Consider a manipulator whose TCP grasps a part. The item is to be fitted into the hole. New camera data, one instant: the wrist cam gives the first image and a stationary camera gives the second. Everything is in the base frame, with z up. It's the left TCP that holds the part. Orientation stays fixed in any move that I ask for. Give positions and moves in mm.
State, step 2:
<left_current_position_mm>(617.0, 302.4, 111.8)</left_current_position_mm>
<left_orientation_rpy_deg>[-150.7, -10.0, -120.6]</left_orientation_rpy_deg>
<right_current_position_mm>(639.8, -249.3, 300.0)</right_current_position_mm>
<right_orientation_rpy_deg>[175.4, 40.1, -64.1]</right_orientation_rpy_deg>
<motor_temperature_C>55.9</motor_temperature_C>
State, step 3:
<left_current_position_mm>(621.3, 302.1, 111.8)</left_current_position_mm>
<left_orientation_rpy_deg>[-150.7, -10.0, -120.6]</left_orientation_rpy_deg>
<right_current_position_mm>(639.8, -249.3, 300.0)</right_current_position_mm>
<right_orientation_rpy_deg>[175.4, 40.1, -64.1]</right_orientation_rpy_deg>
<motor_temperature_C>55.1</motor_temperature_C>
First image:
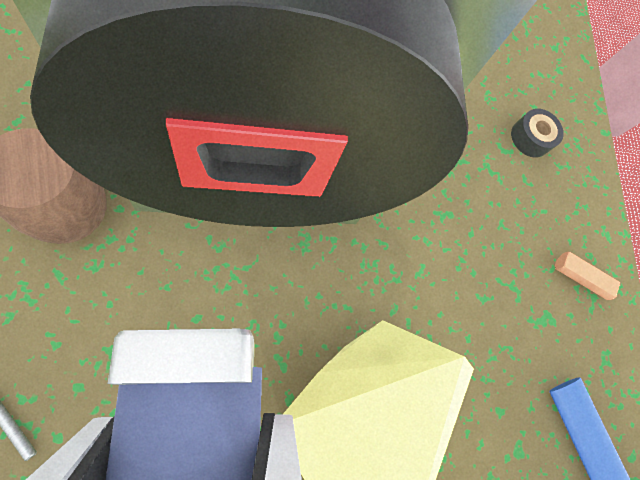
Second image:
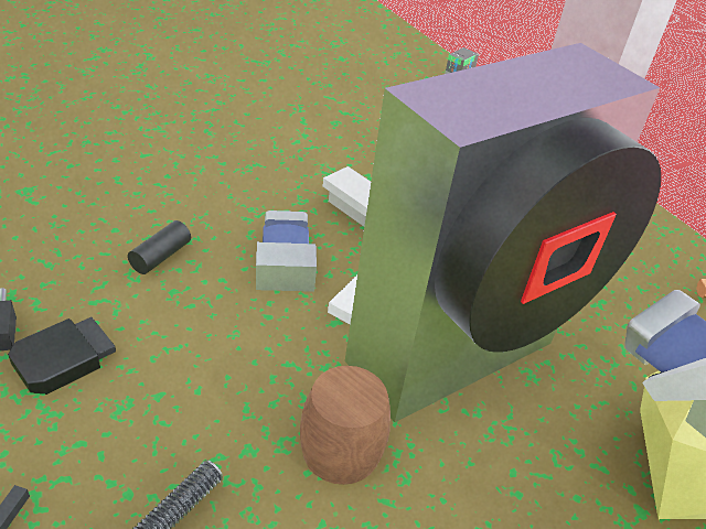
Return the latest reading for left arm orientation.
[-150.7, -10.0, -120.6]
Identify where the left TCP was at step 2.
(617.0, 302.4, 111.8)
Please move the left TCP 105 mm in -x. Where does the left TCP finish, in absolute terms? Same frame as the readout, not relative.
(516.3, 302.1, 111.8)
